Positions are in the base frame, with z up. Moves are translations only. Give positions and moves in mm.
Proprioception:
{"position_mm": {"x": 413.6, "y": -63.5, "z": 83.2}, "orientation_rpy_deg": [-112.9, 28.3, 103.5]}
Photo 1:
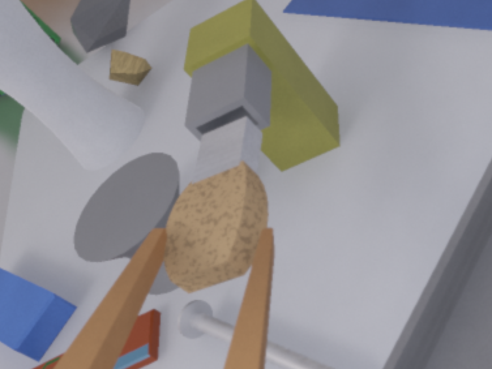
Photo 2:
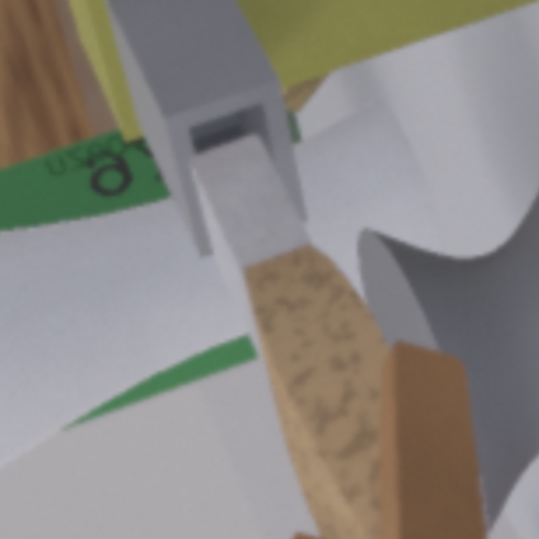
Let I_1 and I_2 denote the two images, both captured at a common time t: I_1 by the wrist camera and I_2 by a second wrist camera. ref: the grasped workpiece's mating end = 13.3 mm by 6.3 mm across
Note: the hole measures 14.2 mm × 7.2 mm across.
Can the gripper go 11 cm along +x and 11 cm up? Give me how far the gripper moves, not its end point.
{"x": 110.0, "y": 0.0, "z": 110.0}
